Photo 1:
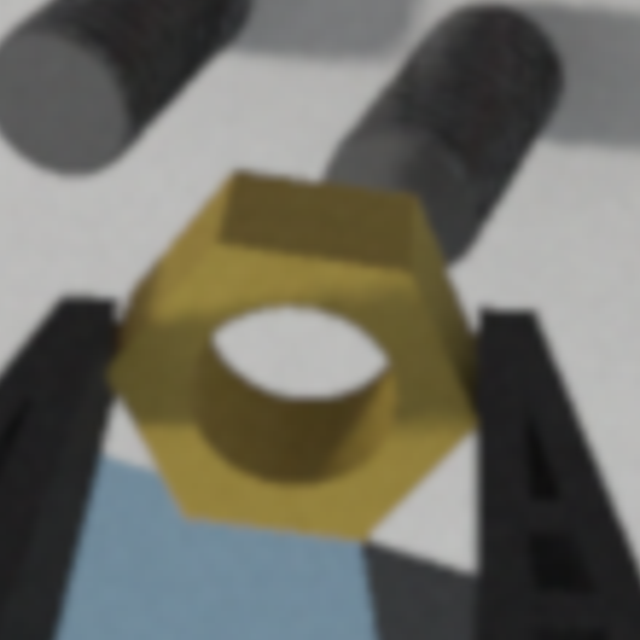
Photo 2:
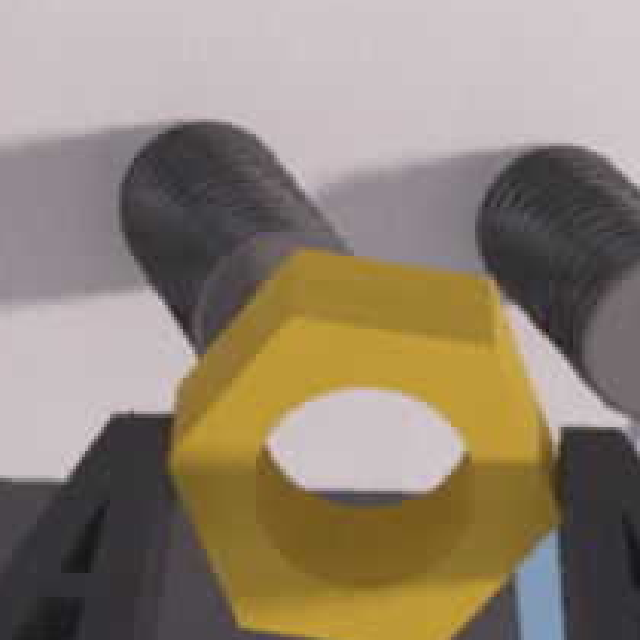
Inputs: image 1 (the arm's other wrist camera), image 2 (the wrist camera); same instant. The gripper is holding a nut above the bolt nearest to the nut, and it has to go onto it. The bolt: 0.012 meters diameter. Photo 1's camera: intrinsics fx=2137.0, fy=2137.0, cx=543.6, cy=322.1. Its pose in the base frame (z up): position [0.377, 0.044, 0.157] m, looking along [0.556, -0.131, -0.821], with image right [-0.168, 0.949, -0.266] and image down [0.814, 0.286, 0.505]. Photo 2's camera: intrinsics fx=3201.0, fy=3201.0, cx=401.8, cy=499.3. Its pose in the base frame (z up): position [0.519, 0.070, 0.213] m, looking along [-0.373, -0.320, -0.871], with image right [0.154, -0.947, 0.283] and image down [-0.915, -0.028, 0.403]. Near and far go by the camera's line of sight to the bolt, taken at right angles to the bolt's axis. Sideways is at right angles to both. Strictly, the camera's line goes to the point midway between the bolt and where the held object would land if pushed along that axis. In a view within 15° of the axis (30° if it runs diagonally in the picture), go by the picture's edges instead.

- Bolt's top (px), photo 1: [396, 208]
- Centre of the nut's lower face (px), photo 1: [306, 313]
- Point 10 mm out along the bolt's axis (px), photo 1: [347, 279]
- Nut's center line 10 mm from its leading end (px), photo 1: [293, 398]
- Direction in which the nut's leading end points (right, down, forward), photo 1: [-0.02, -0.50, 0.86]
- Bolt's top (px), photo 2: [286, 321]
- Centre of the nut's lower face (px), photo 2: [367, 412]
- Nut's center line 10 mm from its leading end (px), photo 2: [364, 489]
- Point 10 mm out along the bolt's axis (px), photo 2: [328, 381]
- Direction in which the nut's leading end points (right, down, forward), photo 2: [0.00, -0.44, 0.90]
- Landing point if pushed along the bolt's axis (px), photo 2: [301, 321]
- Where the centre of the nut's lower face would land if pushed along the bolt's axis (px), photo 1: [383, 205]
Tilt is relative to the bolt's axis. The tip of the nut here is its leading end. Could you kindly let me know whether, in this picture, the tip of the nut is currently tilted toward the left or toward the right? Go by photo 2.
The tip is tilted toward the right.
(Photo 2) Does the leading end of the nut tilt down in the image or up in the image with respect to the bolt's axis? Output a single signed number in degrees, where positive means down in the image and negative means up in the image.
-2
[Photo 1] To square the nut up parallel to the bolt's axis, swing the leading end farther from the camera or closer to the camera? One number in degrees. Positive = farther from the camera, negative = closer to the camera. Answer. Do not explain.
-10
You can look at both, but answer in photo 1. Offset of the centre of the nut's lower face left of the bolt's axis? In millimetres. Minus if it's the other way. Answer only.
0.9
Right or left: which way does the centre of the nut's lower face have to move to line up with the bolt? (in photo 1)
Right
